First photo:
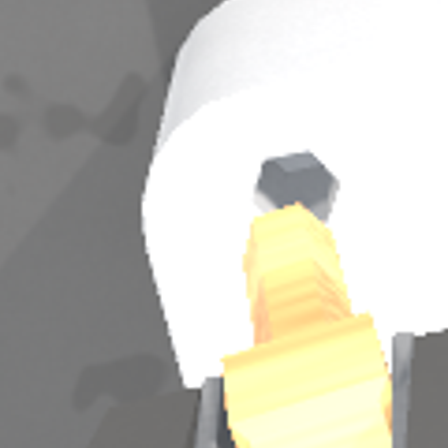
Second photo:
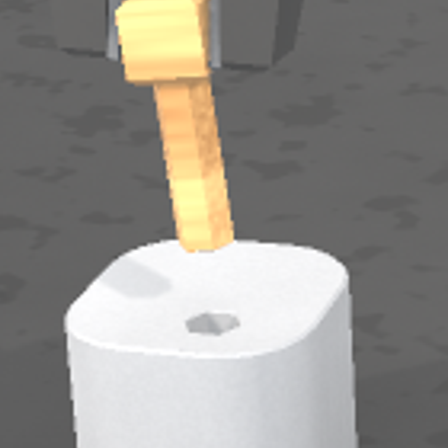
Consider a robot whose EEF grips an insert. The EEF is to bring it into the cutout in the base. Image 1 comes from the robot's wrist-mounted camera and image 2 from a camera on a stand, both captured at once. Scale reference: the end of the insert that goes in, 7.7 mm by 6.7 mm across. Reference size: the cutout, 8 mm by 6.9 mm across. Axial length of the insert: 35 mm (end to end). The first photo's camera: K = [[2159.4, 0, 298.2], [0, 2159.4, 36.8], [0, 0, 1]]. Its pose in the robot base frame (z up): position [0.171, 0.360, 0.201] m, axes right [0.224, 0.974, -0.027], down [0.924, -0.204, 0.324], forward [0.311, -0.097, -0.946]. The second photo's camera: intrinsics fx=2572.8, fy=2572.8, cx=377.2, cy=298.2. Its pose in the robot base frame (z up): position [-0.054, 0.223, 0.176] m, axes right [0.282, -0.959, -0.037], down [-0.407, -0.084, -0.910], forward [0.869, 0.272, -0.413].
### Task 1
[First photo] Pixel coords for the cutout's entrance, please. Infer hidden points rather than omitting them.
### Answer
[295, 192]

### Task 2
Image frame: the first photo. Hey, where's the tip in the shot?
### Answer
[287, 244]

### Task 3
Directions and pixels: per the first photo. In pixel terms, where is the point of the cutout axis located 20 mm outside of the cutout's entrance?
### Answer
[288, 294]

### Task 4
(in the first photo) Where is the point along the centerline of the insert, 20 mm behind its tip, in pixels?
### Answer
[311, 366]

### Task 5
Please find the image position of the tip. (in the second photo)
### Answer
[206, 243]

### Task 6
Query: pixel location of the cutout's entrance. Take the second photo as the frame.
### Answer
[212, 322]

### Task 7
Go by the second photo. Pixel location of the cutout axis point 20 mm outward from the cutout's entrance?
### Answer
[202, 185]

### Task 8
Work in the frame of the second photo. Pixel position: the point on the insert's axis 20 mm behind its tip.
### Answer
[184, 100]

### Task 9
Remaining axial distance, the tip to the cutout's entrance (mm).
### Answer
11.9 mm

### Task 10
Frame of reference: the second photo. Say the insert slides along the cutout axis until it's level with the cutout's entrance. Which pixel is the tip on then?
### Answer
[212, 324]

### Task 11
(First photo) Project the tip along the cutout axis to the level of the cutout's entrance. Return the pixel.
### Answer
[291, 187]

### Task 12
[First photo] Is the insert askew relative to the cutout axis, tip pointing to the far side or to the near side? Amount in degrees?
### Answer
1.1 degrees to the near side

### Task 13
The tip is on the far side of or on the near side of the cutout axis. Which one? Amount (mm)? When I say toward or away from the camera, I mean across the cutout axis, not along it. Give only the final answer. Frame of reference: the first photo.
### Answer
0.5 mm to the near side

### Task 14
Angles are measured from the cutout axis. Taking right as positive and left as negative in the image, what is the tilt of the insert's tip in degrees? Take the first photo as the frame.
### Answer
-6.9°

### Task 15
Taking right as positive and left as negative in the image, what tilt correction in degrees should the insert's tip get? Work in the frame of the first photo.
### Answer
6.9°
